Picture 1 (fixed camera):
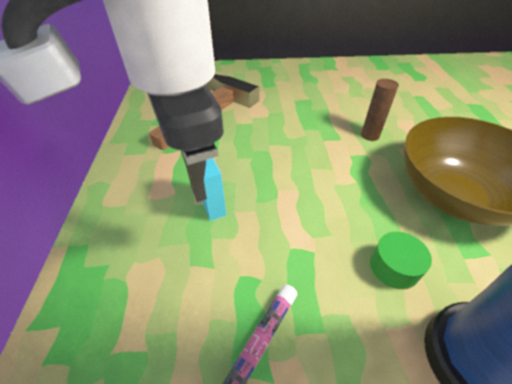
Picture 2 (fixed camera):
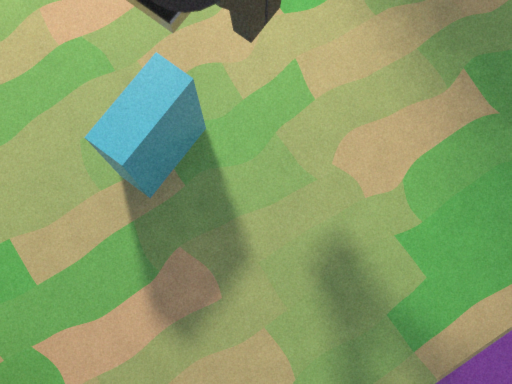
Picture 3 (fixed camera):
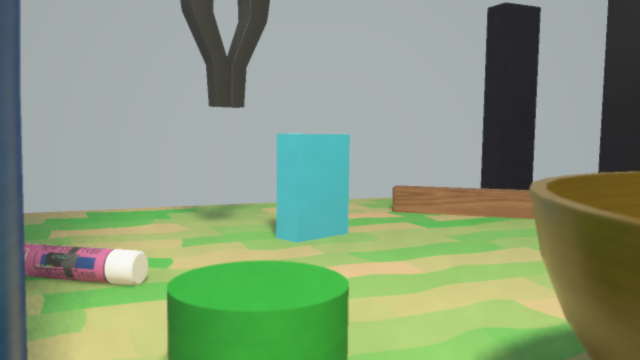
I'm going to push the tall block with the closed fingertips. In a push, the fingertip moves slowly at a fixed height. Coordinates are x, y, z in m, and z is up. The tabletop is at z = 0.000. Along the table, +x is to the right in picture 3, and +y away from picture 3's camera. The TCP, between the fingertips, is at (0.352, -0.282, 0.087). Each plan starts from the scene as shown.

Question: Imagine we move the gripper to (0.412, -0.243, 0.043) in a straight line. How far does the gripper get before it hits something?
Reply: About 0.034 m

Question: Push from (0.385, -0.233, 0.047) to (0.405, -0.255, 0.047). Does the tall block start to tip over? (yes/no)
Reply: yes

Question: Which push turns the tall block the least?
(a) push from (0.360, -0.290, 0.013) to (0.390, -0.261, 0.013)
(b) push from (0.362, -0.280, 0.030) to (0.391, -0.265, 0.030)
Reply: (b)
